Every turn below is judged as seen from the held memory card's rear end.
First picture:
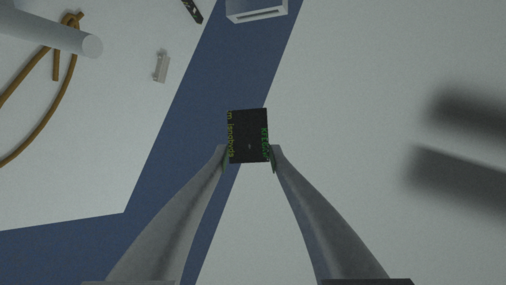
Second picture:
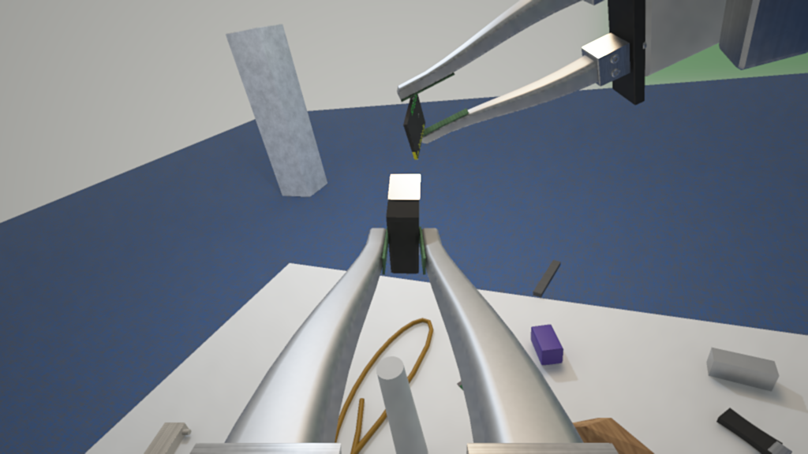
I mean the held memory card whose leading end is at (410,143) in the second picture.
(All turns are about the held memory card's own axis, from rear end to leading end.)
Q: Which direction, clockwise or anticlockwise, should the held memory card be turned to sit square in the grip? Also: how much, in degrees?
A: 11 degrees clockwise
